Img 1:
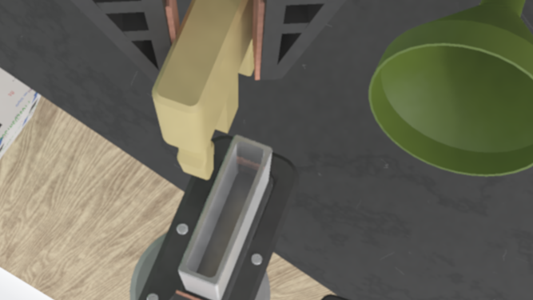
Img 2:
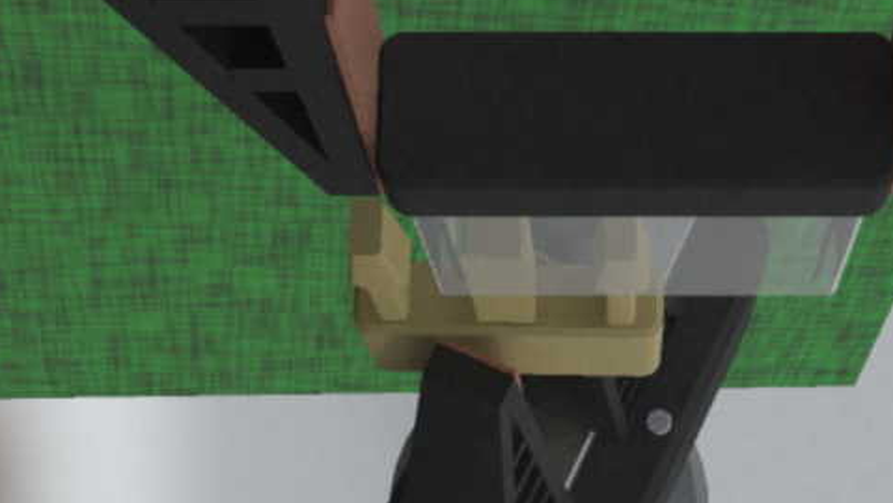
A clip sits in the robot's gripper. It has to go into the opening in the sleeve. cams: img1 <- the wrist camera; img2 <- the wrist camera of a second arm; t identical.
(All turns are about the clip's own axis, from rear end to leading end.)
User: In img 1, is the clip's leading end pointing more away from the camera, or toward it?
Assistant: Away
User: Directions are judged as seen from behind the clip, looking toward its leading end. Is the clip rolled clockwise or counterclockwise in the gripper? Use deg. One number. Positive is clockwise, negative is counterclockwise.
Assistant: 24
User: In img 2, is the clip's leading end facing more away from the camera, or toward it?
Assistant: Toward
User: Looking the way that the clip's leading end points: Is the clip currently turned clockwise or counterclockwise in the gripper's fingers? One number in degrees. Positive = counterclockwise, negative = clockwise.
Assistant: -24
